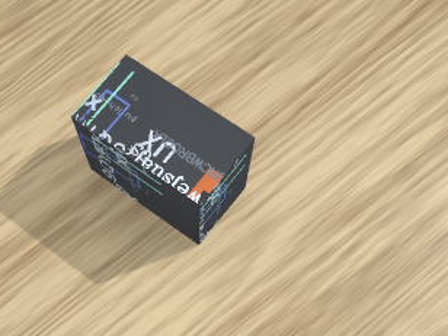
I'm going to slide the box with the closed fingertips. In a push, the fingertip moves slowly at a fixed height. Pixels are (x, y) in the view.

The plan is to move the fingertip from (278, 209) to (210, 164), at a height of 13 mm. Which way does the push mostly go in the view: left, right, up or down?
left

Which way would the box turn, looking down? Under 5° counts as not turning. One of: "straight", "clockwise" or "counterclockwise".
counterclockwise
